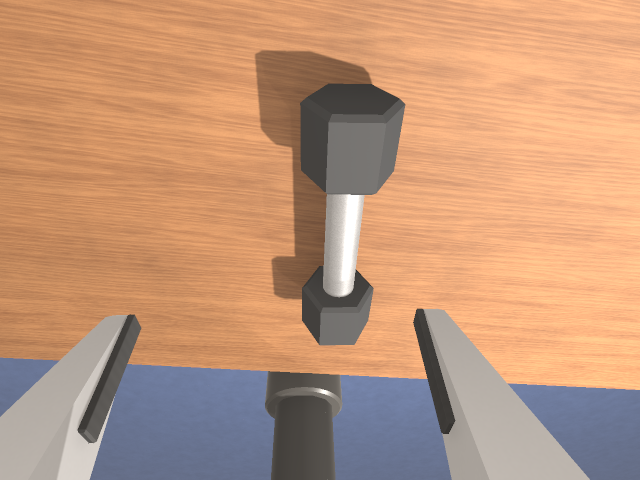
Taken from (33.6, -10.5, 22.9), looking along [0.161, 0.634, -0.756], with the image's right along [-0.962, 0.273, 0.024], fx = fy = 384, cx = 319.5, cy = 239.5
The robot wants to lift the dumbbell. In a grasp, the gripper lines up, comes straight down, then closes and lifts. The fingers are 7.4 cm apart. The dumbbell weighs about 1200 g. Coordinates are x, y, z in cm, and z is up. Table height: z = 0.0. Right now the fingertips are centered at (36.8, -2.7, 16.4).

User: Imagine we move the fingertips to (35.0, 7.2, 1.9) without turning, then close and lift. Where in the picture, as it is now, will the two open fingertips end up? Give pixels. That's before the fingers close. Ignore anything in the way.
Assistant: (309, 232) and (413, 230)

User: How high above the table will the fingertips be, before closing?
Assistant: 1.9 cm

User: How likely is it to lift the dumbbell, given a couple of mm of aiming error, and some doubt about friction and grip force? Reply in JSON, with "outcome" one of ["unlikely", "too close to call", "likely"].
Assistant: {"outcome": "likely"}

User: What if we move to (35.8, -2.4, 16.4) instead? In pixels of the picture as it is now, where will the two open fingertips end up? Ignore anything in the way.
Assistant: (179, 319) and (453, 314)

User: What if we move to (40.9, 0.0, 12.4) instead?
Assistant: (120, 300) and (302, 296)

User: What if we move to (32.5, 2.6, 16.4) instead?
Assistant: (340, 389) and (558, 383)

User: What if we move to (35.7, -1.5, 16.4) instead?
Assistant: (196, 338) and (456, 332)
